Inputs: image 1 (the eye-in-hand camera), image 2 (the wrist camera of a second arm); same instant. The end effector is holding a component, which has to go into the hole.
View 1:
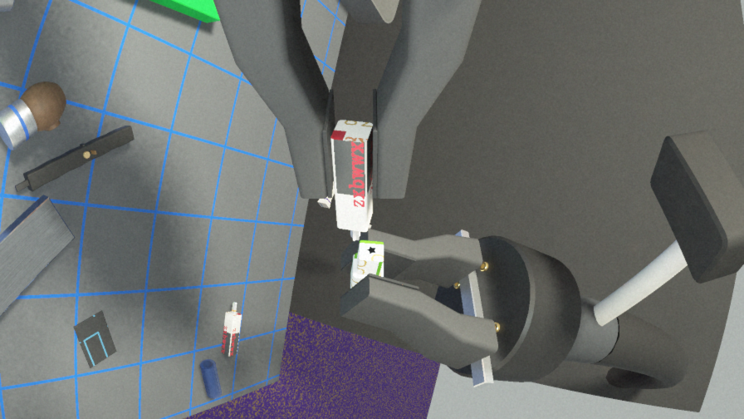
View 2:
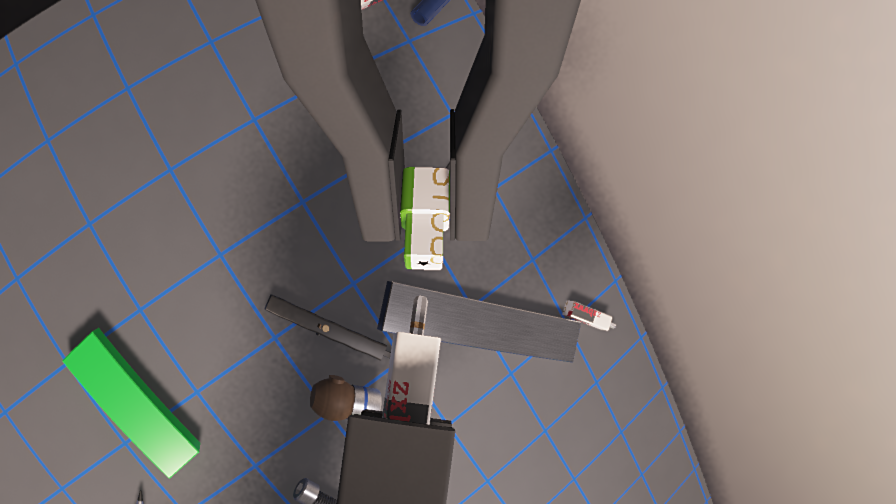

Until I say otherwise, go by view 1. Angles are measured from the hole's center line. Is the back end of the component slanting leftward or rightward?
It slants leftward.
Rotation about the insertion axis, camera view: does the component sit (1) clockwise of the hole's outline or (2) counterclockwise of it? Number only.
1
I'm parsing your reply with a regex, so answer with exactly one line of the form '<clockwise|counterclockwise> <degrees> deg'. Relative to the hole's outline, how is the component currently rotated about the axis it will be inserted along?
clockwise 10.9 deg
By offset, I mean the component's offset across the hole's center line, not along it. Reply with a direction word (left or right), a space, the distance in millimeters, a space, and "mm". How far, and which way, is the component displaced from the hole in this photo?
left 6.8 mm
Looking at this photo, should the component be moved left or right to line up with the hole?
It should be moved right.
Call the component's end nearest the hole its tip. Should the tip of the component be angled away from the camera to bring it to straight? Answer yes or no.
yes
